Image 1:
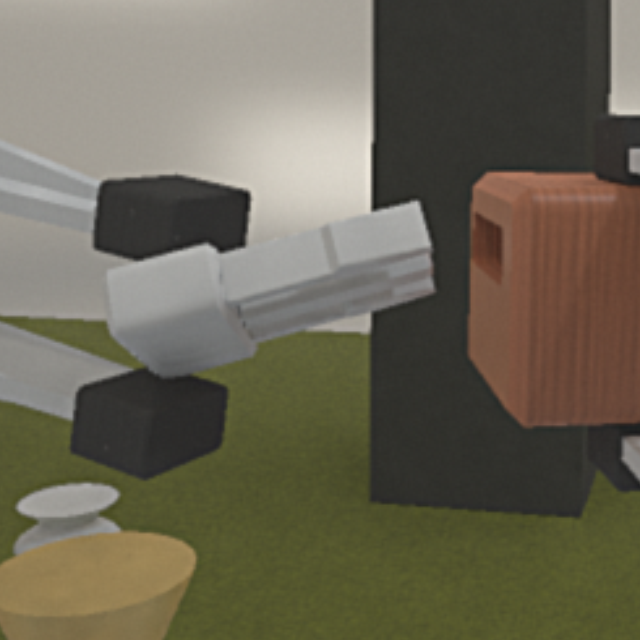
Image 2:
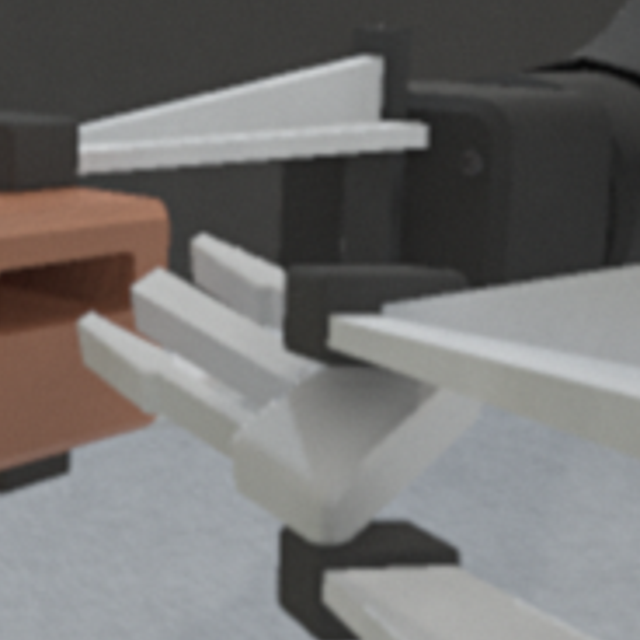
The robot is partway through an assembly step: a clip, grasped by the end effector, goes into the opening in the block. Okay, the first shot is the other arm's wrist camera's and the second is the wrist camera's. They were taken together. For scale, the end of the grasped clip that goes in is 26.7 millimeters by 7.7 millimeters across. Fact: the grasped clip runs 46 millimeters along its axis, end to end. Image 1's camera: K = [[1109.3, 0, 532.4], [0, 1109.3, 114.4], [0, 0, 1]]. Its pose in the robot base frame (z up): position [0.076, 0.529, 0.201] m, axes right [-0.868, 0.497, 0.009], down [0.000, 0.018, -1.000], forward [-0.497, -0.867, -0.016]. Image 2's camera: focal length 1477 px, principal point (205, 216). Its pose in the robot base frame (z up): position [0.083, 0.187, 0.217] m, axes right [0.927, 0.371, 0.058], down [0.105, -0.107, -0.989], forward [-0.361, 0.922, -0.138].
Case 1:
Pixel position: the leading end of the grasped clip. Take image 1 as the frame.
(426, 249)
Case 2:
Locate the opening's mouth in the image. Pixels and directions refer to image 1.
(486, 246)
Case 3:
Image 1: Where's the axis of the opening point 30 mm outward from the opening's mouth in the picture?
(299, 247)
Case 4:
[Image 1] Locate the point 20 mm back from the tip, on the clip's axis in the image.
(301, 283)
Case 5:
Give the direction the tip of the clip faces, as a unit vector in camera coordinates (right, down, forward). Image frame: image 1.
[0.95, -0.25, 0.18]
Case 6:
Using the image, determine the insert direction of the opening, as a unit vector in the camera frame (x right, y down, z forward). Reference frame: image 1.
[0.98, 0.02, 0.21]
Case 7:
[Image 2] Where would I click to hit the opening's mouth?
(67, 292)
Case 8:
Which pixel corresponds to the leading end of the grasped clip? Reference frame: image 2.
(145, 298)
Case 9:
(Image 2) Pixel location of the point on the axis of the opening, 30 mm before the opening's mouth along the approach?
(236, 327)
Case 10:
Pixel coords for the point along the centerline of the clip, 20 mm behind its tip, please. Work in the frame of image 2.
(252, 361)
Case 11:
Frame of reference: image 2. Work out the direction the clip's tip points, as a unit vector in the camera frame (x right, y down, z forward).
[-0.72, -0.38, 0.58]
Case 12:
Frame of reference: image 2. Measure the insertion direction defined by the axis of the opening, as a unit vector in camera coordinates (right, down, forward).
[-0.77, -0.12, 0.63]
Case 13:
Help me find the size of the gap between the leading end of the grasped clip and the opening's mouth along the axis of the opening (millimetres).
10.4
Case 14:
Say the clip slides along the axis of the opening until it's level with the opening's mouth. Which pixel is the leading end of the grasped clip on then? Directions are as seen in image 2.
(90, 286)
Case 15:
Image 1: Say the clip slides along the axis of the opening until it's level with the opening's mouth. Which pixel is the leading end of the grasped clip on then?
(491, 249)
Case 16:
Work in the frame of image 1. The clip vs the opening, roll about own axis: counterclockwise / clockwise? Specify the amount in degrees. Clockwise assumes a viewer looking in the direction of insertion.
27 degrees counterclockwise
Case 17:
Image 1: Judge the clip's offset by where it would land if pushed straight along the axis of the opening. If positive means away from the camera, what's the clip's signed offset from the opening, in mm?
-4.6 mm
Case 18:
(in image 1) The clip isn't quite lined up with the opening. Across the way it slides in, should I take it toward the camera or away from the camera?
away
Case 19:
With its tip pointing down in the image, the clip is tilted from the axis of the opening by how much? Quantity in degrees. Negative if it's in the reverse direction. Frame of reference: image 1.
-15
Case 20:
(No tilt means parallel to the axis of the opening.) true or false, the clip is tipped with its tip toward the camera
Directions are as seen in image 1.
true
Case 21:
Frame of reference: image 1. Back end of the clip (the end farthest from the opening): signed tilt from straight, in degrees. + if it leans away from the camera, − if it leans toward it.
3°
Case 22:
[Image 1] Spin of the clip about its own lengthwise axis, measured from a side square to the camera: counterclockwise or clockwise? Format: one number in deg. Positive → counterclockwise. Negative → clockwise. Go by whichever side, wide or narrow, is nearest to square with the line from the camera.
18
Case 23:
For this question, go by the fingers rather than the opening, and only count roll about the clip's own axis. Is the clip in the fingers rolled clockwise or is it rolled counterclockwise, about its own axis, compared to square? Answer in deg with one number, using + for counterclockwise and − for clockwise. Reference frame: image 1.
32
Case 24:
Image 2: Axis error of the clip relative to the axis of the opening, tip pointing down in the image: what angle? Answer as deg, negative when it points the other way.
-15
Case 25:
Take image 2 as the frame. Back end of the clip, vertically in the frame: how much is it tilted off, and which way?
15°, down
